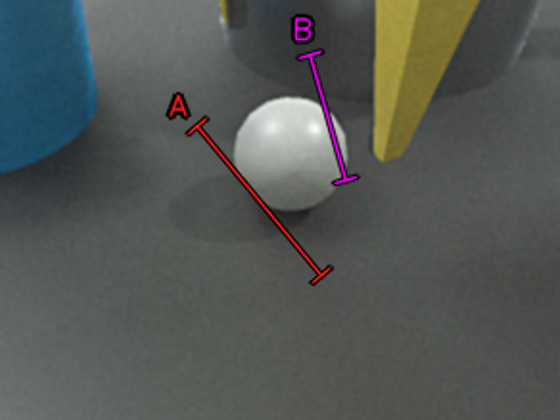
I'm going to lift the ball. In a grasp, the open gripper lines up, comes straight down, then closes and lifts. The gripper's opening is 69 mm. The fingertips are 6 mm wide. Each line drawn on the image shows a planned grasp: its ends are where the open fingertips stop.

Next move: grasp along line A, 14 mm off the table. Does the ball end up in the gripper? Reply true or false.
false
